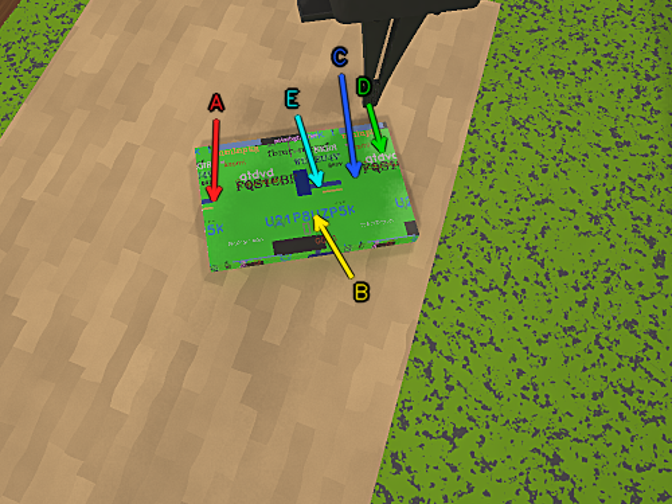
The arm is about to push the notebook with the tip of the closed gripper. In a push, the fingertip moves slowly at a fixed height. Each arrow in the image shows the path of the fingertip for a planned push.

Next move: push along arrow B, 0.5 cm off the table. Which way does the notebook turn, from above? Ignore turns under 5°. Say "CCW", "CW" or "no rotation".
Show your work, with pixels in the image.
The push goes from (351, 276) to (316, 217).
In the image, it goes mostly up.
The center of mass is at (302, 193).
The push's line passes through the center of mass.
Pushing up, through the center of mass, slides it with almost no turn.
Answer: no rotation
